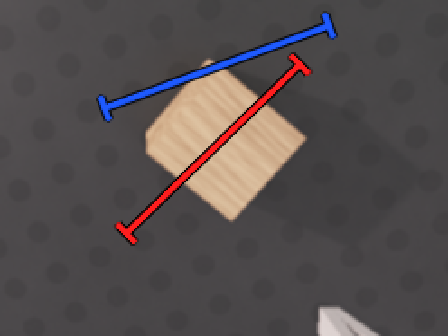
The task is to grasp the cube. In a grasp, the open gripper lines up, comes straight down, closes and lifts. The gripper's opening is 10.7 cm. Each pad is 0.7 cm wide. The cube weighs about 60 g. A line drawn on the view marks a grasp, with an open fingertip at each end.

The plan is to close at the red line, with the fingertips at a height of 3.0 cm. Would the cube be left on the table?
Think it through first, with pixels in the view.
Open fingertips: (126, 233) and (299, 64)
Way in: clear.
The fingers overlap it by 1.6 cm from their tips.
Width at the pads: 4.6 cm
Once gripped, the pads press on it head-on.
Weight: about 60 g
Center of mass: (219, 135), 0.2 cm horizontally from the middle of where it's gripped
The pads can hold that.
Answer: No.
